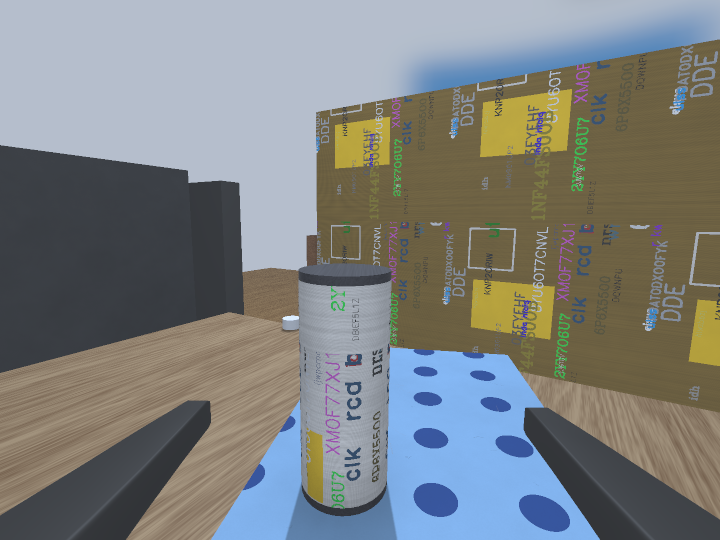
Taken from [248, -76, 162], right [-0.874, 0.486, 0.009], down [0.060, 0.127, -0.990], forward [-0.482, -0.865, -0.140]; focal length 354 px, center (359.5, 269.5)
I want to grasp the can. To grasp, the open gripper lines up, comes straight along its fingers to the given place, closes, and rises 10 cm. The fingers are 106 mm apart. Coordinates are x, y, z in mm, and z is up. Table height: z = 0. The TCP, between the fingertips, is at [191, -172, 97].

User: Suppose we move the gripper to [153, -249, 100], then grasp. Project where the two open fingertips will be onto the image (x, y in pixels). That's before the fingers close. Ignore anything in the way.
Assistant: [265, 326] and [449, 329]

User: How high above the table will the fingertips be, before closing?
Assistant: 100 mm

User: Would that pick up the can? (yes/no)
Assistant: yes

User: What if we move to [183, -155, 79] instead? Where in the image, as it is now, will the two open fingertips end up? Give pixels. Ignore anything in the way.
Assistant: [248, 482] and [587, 491]

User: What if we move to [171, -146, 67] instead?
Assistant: [295, 520] and [633, 530]

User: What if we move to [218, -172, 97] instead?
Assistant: [115, 434] and [465, 442]

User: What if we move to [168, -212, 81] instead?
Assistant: [256, 390] and [480, 394]

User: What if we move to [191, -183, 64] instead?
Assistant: [211, 479] and [491, 486]

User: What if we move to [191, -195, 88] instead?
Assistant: [204, 404] and [470, 410]

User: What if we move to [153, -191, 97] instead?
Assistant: [300, 369] and [544, 374]
